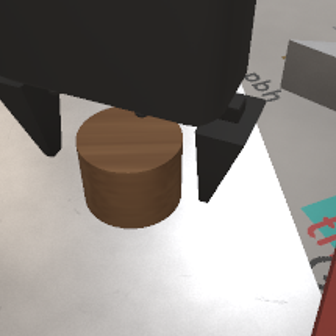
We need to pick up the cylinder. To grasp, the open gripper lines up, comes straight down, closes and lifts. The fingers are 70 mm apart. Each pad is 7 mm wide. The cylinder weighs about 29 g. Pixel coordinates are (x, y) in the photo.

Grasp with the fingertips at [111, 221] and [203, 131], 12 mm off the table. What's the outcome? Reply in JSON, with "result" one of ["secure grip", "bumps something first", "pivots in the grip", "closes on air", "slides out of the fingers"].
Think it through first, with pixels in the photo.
Way in: clear.
The fingers overlap it by 20 mm from their tips.
Width at the pads: 42 mm
Once gripped, the pads press on it about 10° from head-on.
Weight: about 29 g
Center of mass: [131, 166], 11 mm horizontally from the middle of where it's gripped
The pads can hold that.
Answer: {"result": "secure grip"}
